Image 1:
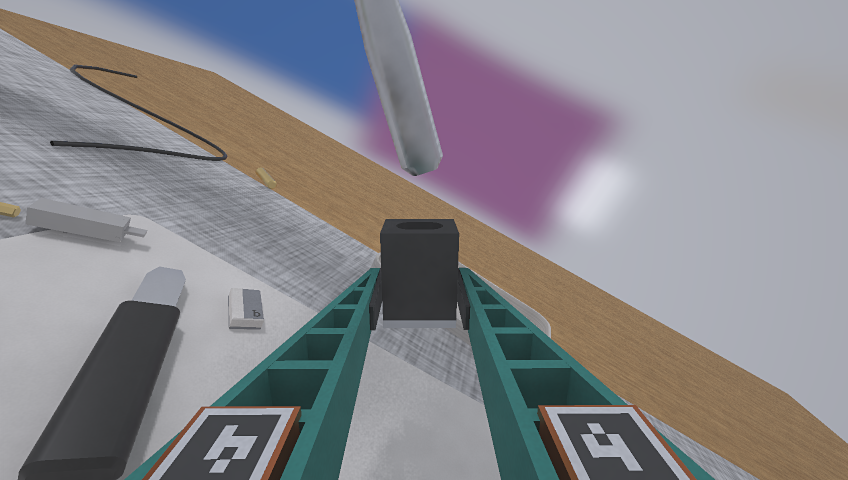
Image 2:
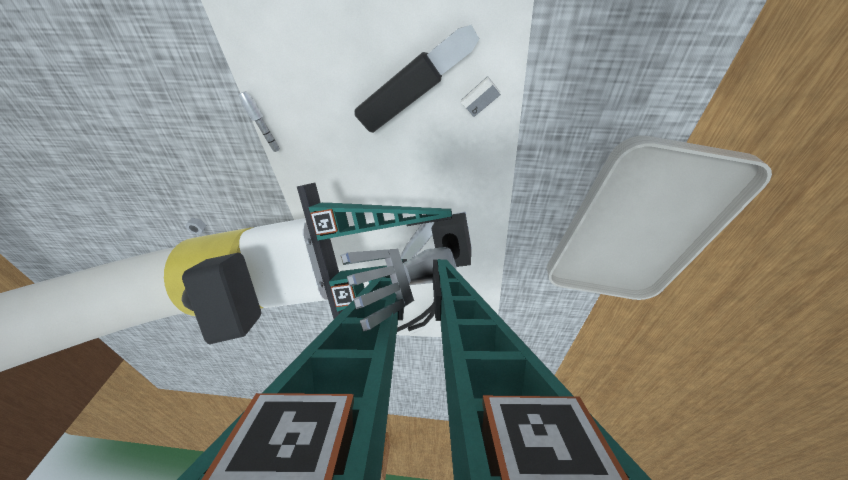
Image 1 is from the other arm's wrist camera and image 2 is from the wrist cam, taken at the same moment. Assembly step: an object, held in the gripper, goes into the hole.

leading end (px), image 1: x=425, y=172
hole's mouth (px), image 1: x=419, y=225
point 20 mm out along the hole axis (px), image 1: x=419, y=174
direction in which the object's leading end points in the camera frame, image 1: [0.28, 0.91, 0.31]
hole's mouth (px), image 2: x=451, y=246
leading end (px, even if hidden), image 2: x=448, y=260
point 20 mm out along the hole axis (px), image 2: x=448, y=256
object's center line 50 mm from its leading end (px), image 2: x=429, y=266
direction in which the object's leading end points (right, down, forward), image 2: [0.25, 0.02, 0.97]
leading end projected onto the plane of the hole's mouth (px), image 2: x=450, y=249
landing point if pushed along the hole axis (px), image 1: x=424, y=225
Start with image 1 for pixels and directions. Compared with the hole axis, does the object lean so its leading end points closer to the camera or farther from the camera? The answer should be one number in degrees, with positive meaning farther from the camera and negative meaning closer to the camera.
2
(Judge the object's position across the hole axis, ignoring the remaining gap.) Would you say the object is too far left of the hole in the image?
No
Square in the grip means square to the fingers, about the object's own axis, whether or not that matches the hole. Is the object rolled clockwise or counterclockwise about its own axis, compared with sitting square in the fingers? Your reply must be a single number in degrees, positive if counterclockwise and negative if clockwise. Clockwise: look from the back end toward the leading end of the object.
19
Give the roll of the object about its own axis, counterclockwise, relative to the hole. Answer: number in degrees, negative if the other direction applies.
10
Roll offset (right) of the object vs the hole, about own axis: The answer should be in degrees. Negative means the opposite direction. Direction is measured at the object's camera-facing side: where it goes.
10
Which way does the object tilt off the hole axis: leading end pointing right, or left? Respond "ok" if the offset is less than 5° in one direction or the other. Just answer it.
right
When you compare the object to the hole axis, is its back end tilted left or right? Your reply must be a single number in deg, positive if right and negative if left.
-16
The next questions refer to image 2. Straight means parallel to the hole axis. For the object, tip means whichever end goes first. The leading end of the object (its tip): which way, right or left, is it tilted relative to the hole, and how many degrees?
Right, 9°
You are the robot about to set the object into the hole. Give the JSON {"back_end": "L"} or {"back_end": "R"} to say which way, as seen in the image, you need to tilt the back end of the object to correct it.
{"back_end": "R"}
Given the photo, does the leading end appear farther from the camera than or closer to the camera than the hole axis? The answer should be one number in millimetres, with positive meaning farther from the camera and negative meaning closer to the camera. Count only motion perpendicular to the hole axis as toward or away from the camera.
2.1
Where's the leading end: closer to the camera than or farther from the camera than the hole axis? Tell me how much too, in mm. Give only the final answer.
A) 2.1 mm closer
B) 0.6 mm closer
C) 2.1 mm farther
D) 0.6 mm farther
C
